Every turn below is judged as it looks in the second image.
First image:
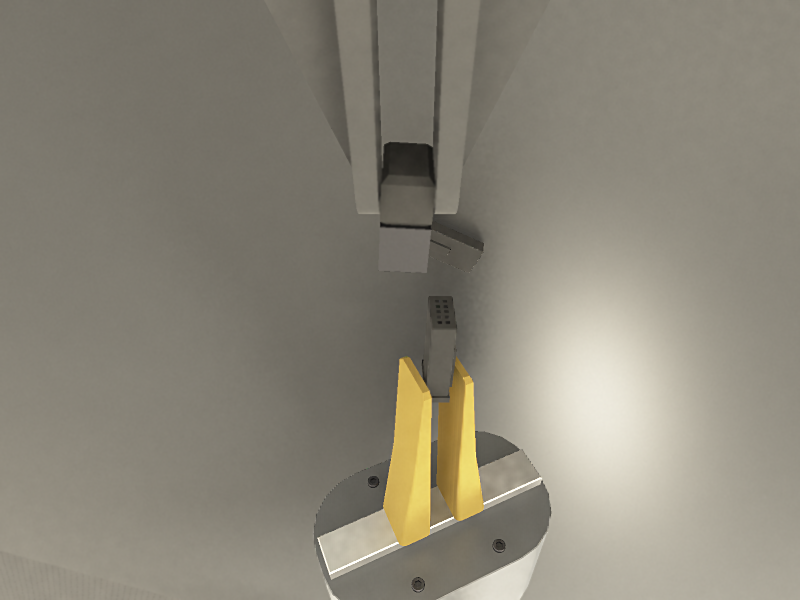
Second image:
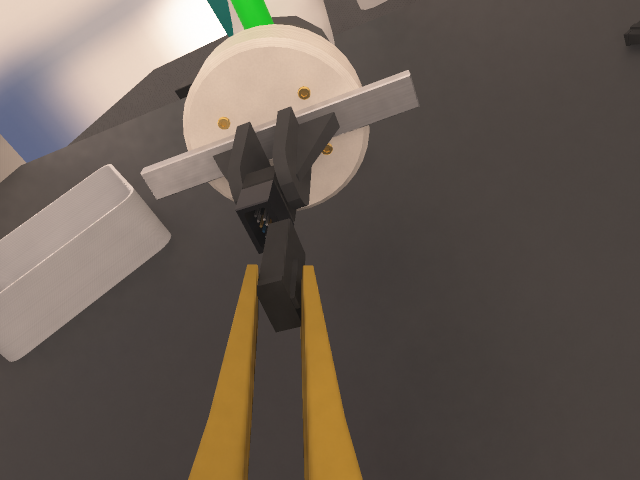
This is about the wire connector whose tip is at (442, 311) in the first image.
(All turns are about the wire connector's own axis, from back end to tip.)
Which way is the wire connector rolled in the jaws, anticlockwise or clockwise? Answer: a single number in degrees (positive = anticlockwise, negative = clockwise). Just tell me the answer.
+21.6

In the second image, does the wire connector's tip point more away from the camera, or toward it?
Away

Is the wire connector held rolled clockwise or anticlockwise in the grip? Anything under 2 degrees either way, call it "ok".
Anticlockwise
